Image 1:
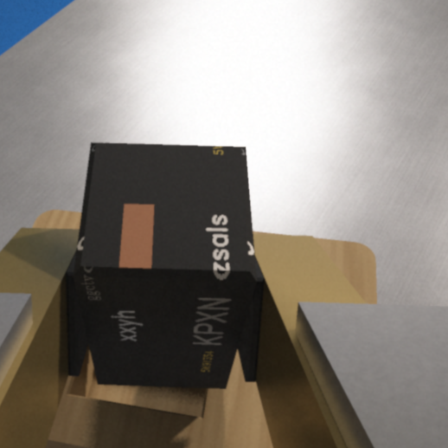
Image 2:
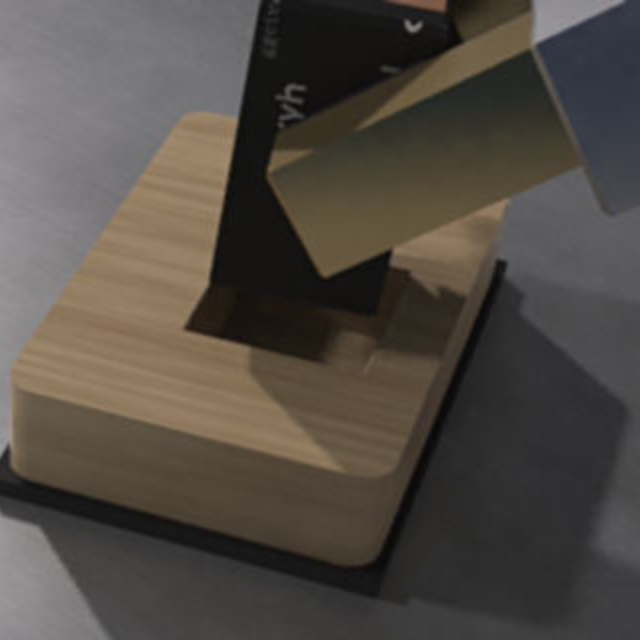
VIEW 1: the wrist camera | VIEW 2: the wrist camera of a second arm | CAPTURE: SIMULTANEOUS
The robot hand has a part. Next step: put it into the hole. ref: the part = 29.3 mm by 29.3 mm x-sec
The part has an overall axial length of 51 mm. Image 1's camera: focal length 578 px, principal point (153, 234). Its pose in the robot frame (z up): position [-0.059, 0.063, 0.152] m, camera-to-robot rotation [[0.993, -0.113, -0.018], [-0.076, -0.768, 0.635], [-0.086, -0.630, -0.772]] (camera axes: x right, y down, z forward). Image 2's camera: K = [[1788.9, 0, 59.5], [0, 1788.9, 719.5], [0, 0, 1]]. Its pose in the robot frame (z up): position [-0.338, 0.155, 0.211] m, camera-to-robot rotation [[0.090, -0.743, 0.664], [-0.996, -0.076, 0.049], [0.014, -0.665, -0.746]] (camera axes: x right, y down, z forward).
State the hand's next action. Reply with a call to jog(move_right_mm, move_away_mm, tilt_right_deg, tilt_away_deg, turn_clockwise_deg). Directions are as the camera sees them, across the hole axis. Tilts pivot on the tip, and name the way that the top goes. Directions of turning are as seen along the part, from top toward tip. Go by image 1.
jog(-4.2, -0.3, -4, 5, 10)
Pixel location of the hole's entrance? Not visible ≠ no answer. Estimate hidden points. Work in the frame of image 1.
(148, 343)
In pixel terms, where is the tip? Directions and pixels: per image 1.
(163, 330)
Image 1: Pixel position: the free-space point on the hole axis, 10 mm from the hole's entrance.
(144, 323)
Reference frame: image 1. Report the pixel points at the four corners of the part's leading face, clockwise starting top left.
(112, 280), (216, 284), (220, 385), (103, 381)
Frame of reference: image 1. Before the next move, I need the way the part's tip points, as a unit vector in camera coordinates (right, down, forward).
[0.00, 0.57, 0.82]
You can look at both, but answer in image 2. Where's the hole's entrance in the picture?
(299, 300)
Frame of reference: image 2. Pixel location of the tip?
(299, 263)
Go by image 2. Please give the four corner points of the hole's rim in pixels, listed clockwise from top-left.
(241, 233), (409, 272), (362, 372), (185, 328)
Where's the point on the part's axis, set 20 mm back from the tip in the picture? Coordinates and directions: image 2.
(322, 159)
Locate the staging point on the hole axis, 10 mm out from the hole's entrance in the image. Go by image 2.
(306, 251)
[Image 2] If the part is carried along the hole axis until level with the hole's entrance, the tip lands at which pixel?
(296, 286)
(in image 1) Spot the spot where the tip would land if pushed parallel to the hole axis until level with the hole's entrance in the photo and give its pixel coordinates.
(164, 339)
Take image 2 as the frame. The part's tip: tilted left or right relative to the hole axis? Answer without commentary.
Left
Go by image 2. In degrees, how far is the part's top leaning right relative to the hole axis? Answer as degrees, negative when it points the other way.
4
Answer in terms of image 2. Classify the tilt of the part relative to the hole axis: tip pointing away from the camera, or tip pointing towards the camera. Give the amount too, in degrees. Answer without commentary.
5 deg towards
